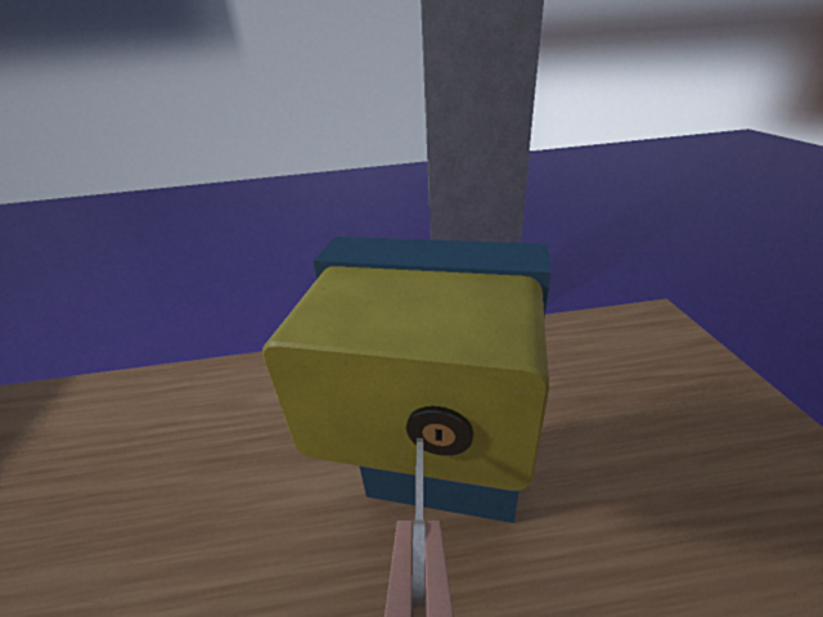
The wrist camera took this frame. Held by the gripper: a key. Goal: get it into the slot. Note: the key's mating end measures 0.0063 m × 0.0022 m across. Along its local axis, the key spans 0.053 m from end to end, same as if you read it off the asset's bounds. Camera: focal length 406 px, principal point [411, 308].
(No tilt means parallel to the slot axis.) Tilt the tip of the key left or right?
Right
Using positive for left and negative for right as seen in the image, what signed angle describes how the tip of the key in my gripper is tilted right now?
11°
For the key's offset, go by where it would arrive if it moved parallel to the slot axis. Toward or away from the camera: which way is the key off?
Toward the camera
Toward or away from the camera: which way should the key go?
Away from the camera
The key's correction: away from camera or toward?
Away from the camera.
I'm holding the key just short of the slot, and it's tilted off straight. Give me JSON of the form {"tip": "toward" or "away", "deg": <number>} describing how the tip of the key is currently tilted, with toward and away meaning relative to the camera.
{"tip": "toward", "deg": 2}
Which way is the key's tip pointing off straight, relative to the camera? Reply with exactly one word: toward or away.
toward
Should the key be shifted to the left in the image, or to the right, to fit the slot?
It should be shifted to the right.
